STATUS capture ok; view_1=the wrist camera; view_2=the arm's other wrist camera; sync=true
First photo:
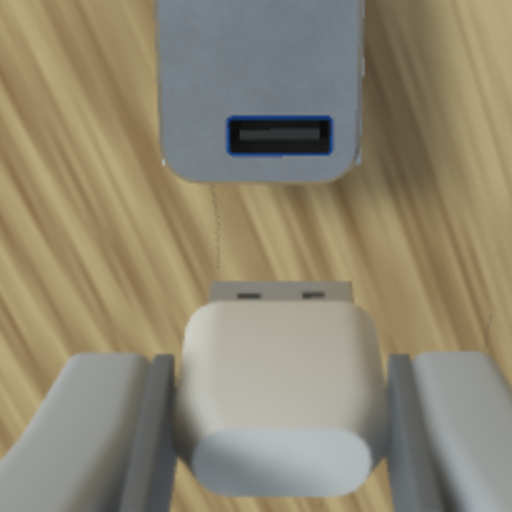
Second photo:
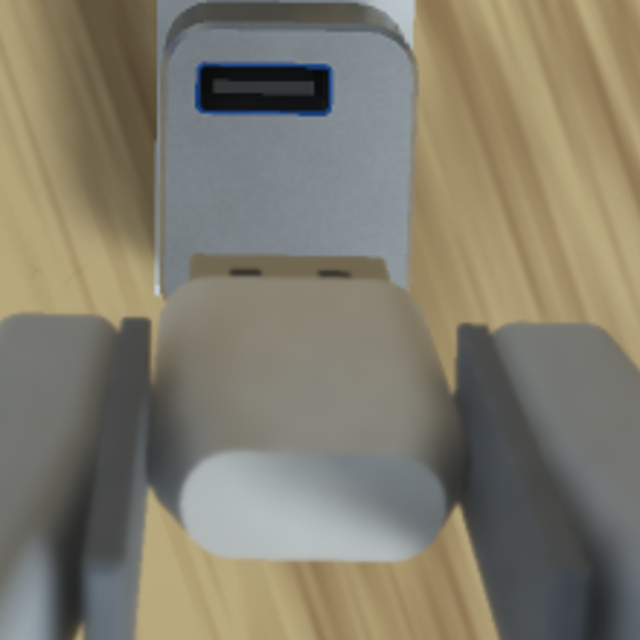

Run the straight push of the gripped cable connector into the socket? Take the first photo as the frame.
Yes. It's lined up and straight, so slide it straight in.
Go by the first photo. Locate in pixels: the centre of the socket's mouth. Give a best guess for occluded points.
[279, 135]
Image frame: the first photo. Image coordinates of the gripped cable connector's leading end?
[281, 302]
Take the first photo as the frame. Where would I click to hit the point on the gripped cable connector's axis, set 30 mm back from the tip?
[281, 417]
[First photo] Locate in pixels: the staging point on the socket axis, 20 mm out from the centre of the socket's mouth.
[279, 169]
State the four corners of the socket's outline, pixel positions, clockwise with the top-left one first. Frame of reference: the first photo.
[228, 118], [330, 118], [330, 152], [229, 153]
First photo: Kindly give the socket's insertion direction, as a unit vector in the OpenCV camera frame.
[0.01, -0.37, 0.93]
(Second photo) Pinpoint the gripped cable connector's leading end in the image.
[286, 285]
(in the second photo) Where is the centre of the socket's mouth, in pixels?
[264, 88]
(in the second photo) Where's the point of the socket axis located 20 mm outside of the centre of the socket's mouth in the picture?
[268, 126]
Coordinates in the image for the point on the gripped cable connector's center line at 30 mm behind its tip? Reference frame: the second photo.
[305, 440]
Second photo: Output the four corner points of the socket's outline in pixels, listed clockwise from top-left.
[200, 65], [329, 67], [327, 112], [199, 109]
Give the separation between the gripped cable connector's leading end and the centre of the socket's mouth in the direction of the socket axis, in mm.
75.1 mm
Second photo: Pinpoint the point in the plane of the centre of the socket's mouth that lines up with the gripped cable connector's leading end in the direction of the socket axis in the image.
[263, 89]
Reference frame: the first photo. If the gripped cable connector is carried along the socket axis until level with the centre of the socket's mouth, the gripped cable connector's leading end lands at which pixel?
[280, 135]
